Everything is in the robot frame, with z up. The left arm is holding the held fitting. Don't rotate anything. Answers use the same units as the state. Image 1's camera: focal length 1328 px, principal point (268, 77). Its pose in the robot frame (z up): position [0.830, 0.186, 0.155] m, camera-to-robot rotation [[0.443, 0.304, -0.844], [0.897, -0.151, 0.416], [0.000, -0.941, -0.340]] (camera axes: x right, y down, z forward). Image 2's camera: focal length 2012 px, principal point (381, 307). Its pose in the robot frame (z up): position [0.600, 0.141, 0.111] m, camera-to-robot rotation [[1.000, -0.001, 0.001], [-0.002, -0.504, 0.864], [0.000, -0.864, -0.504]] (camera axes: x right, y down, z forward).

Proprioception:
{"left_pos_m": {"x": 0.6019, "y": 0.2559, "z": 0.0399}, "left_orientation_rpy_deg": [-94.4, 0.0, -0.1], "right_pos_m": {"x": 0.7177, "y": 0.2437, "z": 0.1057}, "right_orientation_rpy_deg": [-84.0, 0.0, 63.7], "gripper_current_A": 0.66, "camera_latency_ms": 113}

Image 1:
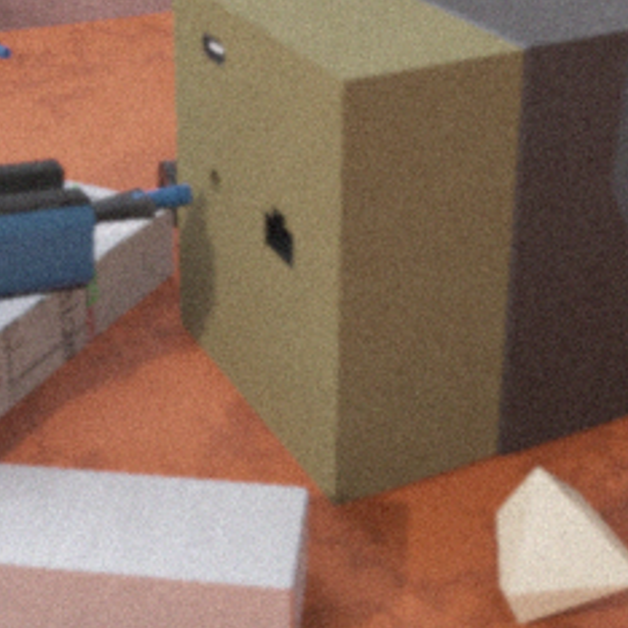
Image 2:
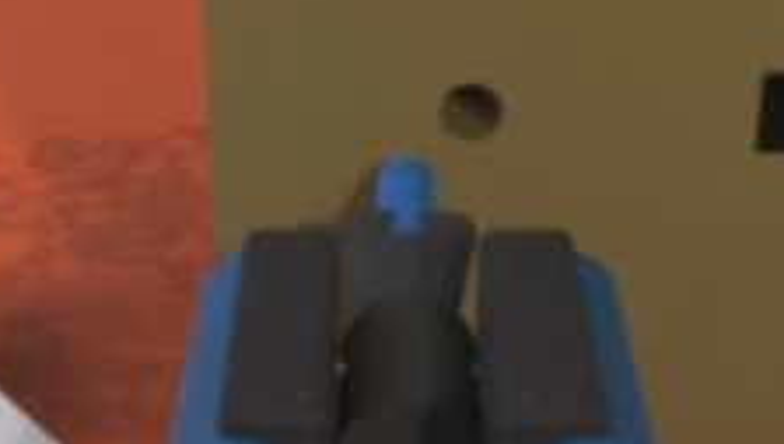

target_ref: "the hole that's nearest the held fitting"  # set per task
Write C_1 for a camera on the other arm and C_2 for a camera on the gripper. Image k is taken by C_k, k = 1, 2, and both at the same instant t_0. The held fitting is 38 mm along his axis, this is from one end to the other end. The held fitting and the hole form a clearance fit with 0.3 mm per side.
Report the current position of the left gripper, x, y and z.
{"x": 0.6019, "y": 0.2559, "z": 0.0399}
